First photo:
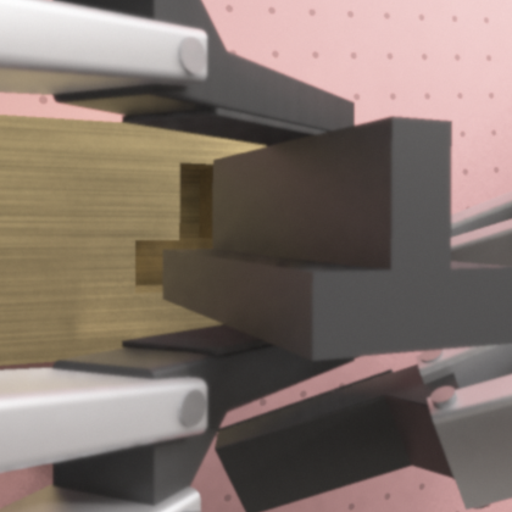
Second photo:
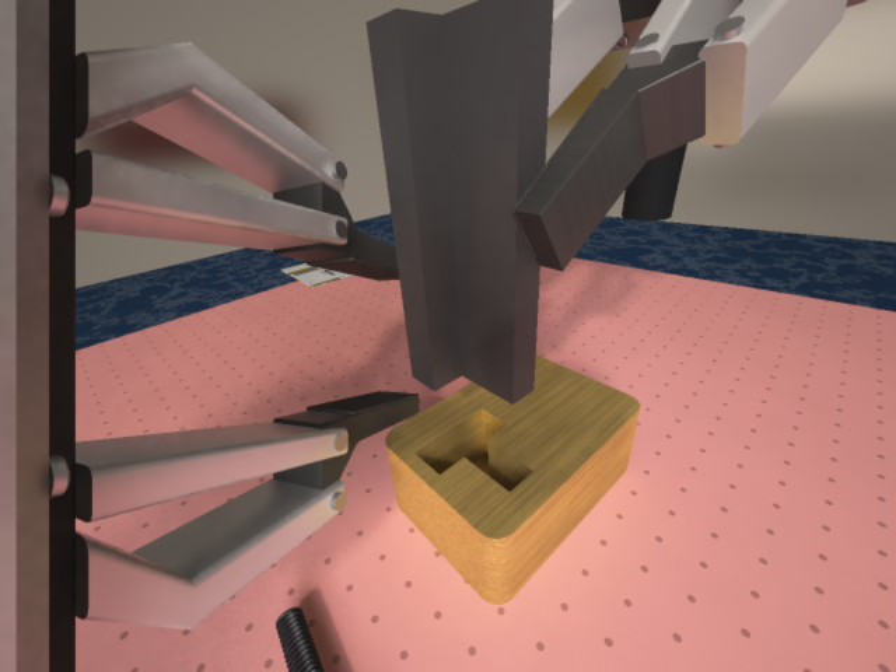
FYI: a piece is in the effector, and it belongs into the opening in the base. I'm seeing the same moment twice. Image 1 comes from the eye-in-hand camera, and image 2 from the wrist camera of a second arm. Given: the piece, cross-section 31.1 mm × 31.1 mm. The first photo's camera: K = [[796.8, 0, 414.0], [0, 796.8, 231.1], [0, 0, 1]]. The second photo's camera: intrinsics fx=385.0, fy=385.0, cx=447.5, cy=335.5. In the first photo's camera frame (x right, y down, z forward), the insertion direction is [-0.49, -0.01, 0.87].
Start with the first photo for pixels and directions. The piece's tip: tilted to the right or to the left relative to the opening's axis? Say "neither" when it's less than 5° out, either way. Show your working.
Tip at (232, 228)
50 mm back along its center line: (316, 231)
If it were straight, that would be at (316, 231)
The difference has a component of 0.0 px to the right
At about 5.36 px/mm, that's 0.0 / 5.36 = 0.0 mm
Its tail end leans asin(0.0 / 50) = 0° that way
Answer: neither
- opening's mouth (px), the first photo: (201, 227)
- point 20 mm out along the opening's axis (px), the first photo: (223, 227)
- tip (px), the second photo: (483, 375)
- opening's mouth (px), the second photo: (483, 453)
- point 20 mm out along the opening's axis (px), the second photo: (481, 407)
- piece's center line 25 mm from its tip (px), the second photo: (481, 300)
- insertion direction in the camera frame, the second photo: [0.06, 0.88, 0.47]
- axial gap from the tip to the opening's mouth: 31.5 mm
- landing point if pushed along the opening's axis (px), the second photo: (485, 451)
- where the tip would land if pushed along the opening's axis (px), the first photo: (198, 227)
